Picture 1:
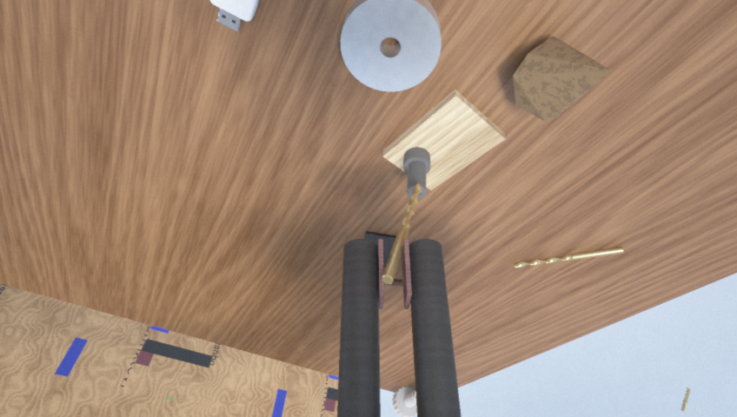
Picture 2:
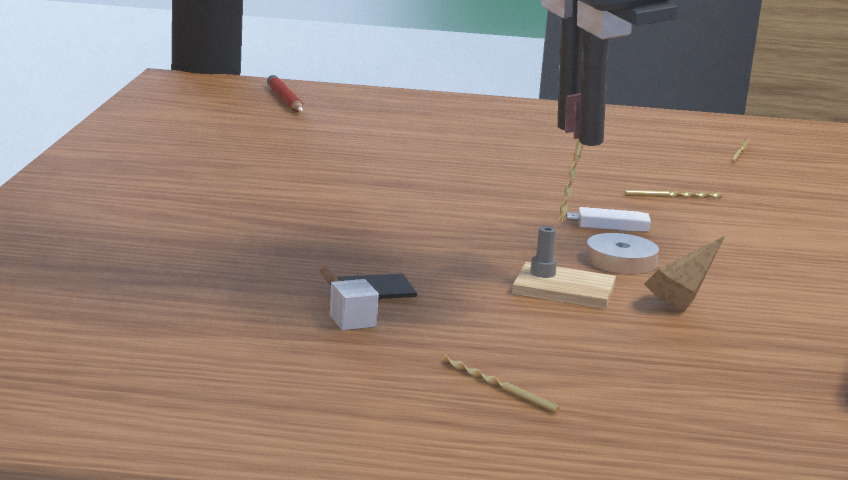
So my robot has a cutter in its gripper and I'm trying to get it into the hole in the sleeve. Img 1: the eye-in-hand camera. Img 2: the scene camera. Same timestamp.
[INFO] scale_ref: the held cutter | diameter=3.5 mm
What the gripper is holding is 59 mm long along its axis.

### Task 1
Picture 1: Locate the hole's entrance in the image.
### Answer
[416, 192]
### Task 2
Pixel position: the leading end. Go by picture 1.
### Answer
[418, 187]
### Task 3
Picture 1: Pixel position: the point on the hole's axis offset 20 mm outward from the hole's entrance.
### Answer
[416, 229]
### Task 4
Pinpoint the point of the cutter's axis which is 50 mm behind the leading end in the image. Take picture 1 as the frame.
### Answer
[393, 261]
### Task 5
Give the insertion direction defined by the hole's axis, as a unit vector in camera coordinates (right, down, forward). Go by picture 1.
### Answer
[0.08, -0.74, 0.66]
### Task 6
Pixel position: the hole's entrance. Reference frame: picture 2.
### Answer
[547, 228]
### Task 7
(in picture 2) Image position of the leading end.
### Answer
[560, 221]
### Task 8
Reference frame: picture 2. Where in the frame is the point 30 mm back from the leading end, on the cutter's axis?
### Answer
[576, 160]
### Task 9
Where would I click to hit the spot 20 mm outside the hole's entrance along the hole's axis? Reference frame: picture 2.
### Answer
[551, 188]
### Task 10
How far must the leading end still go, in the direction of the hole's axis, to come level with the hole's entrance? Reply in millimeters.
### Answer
3.2 mm
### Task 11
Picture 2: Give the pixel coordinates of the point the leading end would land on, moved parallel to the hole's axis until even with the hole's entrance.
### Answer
[559, 228]
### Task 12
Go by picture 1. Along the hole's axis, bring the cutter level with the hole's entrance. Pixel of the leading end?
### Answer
[418, 181]
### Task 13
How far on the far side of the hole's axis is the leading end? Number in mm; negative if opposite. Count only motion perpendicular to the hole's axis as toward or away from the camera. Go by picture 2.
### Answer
+3.2
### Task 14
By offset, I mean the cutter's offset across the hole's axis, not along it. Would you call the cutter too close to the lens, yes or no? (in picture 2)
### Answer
No
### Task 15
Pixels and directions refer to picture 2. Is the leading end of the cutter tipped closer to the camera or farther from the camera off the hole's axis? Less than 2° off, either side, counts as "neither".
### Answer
Closer
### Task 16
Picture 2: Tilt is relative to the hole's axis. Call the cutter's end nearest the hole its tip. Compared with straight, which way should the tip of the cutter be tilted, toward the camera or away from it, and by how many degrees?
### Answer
Away from the camera, 17.8°
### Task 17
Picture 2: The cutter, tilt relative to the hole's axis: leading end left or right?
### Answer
Left
